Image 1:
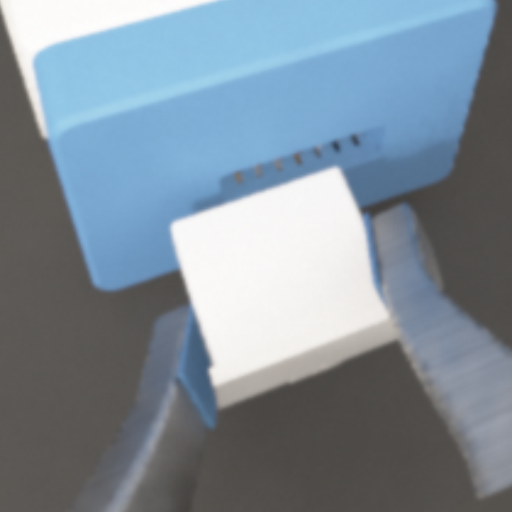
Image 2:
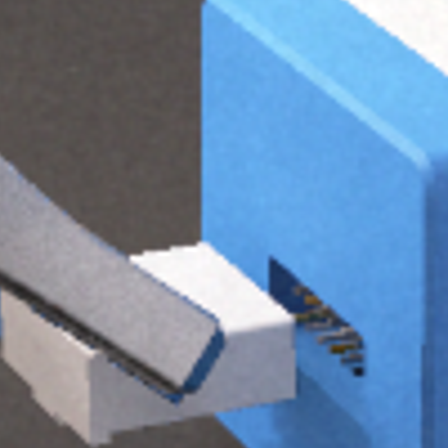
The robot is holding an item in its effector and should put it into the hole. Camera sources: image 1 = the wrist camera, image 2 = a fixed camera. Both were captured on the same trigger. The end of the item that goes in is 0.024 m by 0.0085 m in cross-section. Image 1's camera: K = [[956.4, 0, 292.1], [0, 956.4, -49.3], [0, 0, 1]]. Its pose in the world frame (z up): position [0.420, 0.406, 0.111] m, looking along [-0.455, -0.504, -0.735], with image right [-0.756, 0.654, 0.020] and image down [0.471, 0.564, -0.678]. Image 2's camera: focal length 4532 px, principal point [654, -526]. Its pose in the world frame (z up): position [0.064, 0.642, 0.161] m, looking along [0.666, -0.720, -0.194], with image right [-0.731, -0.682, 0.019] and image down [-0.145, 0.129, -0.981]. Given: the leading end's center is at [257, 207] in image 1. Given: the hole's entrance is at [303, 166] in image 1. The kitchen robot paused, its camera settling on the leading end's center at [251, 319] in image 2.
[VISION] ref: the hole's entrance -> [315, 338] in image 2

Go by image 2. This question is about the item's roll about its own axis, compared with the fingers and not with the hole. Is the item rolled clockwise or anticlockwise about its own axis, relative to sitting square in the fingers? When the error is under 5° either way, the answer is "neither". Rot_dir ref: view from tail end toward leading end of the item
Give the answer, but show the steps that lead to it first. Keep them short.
Across its leading end, its midline runs from [250, 278] to [251, 359]
Square in the fingers, that would run from [244, 276] to [257, 362]
So it's rolled about 22° clockwise
Final answer: Clockwise

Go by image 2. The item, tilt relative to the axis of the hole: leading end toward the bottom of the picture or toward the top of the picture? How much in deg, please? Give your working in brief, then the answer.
Leading end at [251, 319]
20 mm back along its center line: [59, 353]
If it were straight, that would be at [58, 350]
The difference has a component of 3.2 px toward the bottom of the picture
At about 10.44 px/mm, that's 3.2 / 10.44 = 0.3 mm
Its tail end leans asin(0.3 / 20) = 1° that way, so its leading end points toward the top of the picture
Final answer: Up, 1°

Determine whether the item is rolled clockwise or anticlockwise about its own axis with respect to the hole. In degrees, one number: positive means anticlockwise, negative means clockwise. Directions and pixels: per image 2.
+1

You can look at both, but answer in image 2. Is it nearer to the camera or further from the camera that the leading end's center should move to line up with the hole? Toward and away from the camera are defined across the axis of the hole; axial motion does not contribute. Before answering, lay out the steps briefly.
Image 2: leading end at [251, 319], hole at [315, 338]
Image 1: leading end at [257, 207], hole at [303, 166]
Let g be the gap along the axis, d the offset away from image 2's camera, and s the offset downward in image 2
s ≈ -2.9 mm
In image 2 it looks 6.0 mm out along the axis: 0.94 g + 0.35 d = 6.0
In image 1 it looks -8.0 mm across the axis (right is positive): -0.98 d + 0.18 s = -8.0
Solving: g = 3.5 mm, d = 7.6 mm
Final answer: Nearer

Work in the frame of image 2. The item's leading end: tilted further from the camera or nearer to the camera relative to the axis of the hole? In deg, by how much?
0°

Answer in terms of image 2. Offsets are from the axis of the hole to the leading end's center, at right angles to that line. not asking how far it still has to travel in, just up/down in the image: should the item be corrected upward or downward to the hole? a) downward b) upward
a

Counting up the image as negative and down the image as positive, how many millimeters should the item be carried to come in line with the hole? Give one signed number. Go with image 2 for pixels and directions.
+2.9 mm

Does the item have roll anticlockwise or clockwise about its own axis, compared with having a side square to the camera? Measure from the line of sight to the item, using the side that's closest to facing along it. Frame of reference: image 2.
Clockwise
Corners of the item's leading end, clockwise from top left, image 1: [170, 222], [339, 164], [336, 194], [175, 250]
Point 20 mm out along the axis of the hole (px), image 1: [358, 296]
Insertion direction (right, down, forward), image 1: [-0.35, -0.69, 0.63]
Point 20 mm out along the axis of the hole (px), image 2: [122, 370]
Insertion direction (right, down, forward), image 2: [0.89, -0.07, 0.44]
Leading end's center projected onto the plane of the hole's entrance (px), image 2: [284, 313]
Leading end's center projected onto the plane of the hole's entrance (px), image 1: [249, 185]
